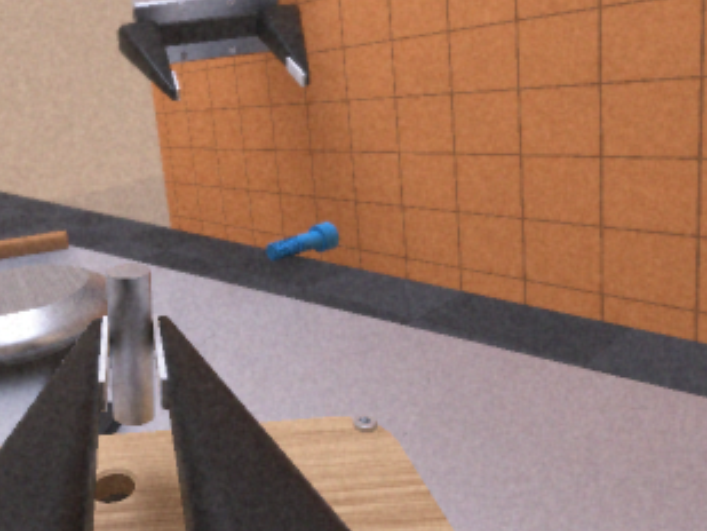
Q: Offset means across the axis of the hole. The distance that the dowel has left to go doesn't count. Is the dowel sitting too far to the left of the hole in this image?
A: No

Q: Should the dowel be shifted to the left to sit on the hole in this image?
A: Yes

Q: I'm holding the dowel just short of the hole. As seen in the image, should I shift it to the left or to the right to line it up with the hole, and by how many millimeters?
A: To the left, 7.9 mm

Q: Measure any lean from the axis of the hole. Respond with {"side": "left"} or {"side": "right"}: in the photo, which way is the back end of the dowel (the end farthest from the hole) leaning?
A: {"side": "right"}
